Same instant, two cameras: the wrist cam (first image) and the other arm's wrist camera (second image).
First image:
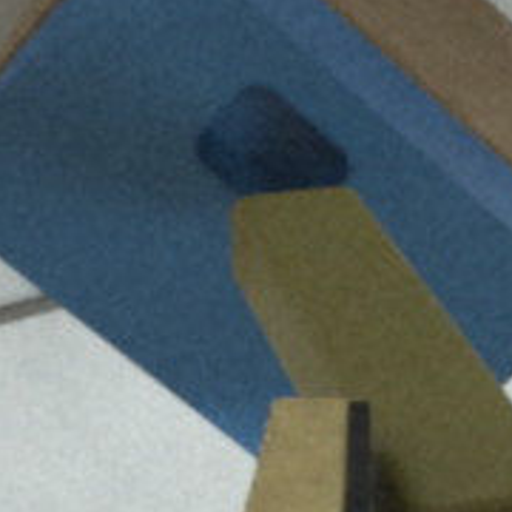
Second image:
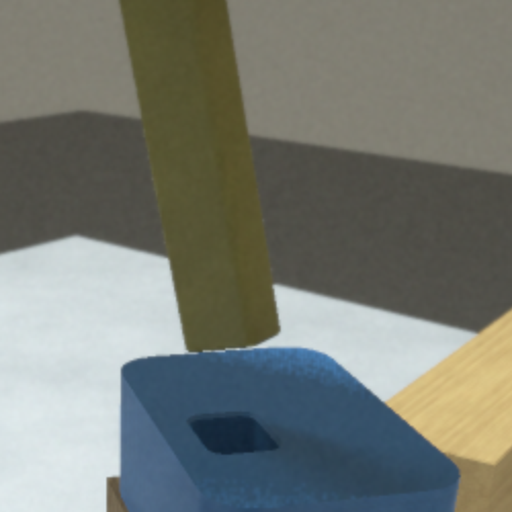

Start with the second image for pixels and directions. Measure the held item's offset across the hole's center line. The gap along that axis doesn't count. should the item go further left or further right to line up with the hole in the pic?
further right

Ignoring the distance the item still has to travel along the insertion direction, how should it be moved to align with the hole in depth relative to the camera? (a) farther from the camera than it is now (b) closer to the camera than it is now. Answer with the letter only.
b

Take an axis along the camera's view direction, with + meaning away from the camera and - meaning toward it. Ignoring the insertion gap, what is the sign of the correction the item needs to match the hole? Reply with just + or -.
-

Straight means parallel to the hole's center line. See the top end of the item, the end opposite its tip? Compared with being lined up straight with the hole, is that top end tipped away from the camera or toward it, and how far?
Away from the camera, 9.2 degrees.

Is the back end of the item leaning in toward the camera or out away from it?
away

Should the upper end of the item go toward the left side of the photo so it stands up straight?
No

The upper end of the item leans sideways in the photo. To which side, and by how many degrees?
Left, 13.2°

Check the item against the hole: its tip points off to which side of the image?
Right
